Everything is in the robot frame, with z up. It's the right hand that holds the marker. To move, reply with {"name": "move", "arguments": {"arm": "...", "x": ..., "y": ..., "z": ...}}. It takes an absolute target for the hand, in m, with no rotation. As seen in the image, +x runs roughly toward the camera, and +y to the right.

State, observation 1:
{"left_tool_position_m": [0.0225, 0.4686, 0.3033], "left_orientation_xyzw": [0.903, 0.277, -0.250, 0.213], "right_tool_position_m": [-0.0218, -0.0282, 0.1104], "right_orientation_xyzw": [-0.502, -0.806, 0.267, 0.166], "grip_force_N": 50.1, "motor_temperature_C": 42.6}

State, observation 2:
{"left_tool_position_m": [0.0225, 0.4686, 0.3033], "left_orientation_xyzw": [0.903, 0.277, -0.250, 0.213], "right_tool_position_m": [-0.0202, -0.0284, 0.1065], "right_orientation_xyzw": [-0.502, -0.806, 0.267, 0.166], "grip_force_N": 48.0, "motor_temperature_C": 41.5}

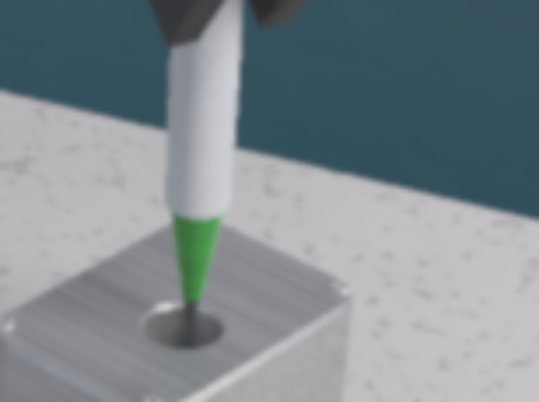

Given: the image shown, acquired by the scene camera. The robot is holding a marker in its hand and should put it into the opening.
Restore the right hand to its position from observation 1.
{"name": "move", "arguments": {"arm": "right", "x": -0.0218, "y": -0.0282, "z": 0.1104}}
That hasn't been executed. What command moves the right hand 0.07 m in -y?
{"name": "move", "arguments": {"arm": "right", "x": -0.0202, "y": -0.0984, "z": 0.1065}}
